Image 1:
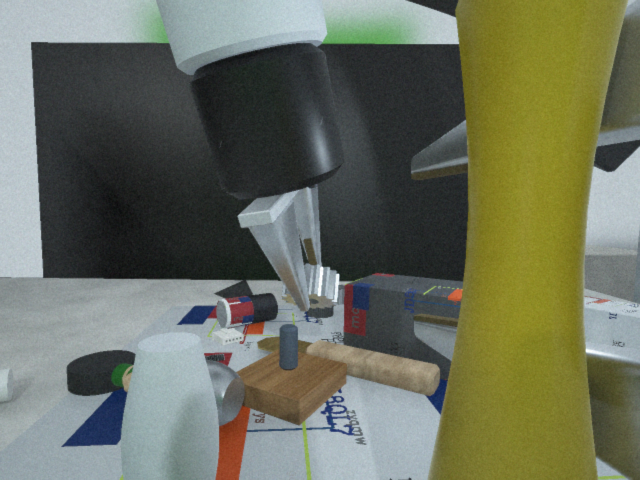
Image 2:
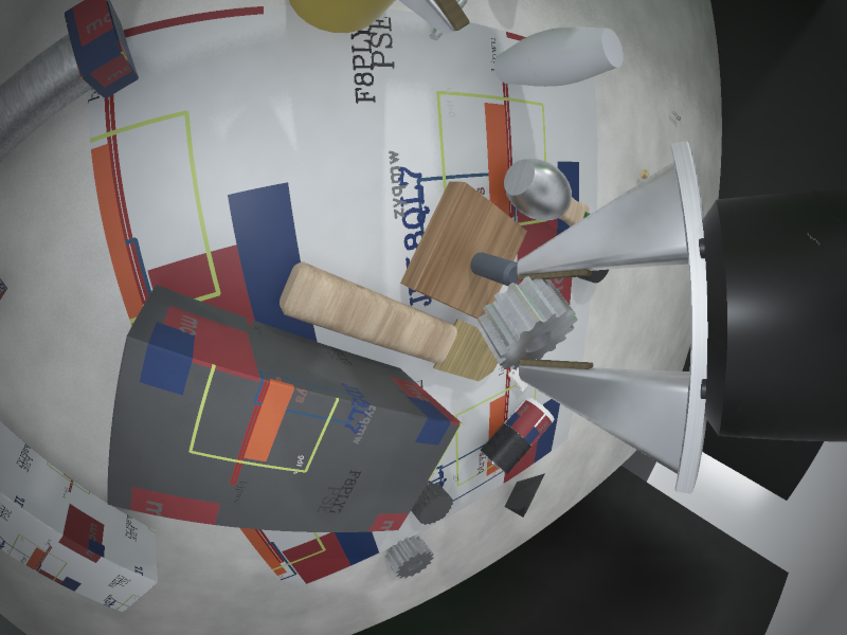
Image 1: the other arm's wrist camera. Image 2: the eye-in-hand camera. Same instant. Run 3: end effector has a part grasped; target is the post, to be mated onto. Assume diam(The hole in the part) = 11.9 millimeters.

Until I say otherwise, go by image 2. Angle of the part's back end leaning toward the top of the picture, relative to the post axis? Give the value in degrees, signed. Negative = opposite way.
-29

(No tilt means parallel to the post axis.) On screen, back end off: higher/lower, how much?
Lower, 29°
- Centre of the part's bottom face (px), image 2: (515, 307)
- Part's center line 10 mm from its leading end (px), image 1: (310, 284)
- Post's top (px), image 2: (515, 275)
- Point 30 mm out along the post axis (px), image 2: (572, 295)
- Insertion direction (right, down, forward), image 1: [-0.01, 1.00, 0.08]
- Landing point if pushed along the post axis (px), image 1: (308, 322)
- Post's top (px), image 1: (288, 325)
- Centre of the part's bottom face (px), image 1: (309, 301)

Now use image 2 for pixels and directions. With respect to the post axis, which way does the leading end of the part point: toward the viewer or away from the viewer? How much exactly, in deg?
7° toward

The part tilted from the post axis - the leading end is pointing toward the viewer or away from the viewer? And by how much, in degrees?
7° toward
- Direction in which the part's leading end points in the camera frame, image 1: [-0.10, 0.91, -0.41]
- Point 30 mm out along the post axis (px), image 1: (288, 274)

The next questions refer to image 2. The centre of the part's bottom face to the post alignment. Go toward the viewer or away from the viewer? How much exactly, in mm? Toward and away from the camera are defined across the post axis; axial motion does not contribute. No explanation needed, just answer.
7.4 mm away

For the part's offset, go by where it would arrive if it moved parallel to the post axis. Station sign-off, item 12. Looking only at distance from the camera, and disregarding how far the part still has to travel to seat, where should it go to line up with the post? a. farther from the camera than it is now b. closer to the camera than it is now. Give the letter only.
a
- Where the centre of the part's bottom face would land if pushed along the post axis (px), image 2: (493, 297)

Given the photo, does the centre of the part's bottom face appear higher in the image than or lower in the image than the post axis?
Lower

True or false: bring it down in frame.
False

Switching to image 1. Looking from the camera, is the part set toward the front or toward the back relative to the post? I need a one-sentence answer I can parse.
It is set toward the back.

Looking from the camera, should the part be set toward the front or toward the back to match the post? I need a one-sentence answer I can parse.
It should be set toward the front.

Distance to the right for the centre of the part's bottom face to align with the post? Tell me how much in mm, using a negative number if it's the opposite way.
-11.7
